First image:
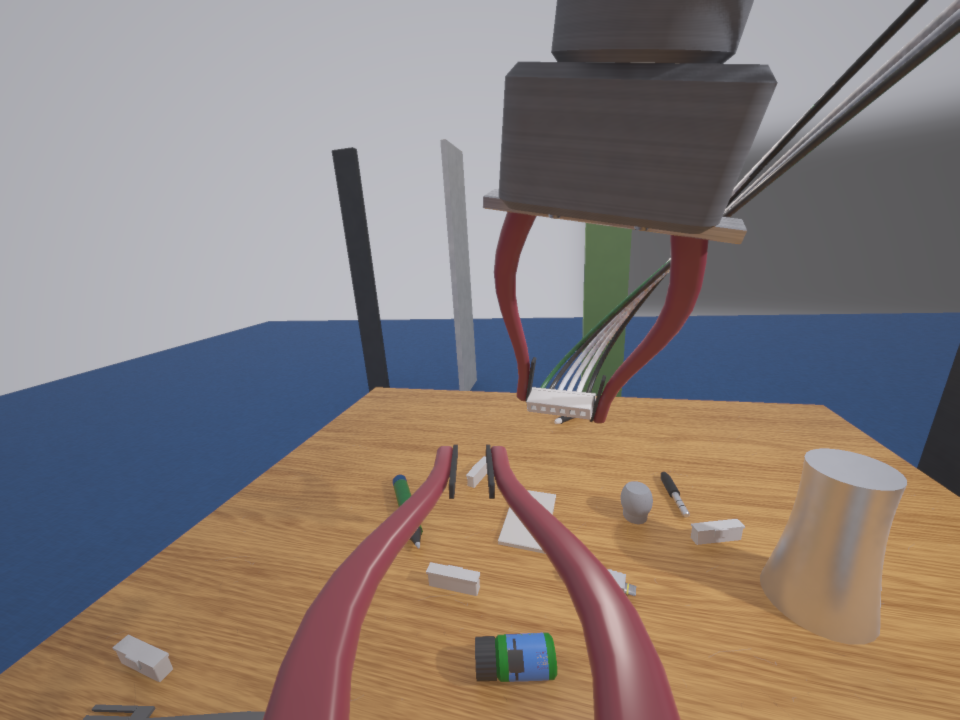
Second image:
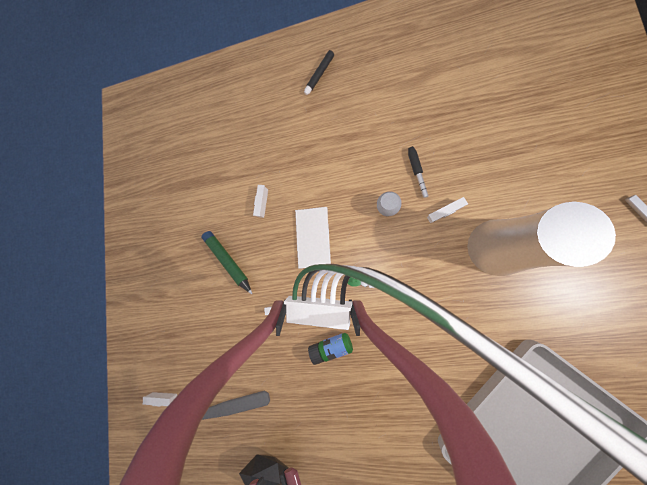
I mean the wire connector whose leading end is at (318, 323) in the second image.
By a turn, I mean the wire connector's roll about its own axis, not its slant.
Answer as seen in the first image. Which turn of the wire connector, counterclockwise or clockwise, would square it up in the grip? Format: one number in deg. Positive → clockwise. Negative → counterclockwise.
13.2

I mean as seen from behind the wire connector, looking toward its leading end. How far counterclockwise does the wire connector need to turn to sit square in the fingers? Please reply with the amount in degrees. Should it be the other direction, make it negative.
13.2

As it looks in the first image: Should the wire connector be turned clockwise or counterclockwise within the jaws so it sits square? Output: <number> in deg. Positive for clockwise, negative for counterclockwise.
13.2

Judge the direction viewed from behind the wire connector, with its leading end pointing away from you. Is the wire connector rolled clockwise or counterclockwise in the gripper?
clockwise
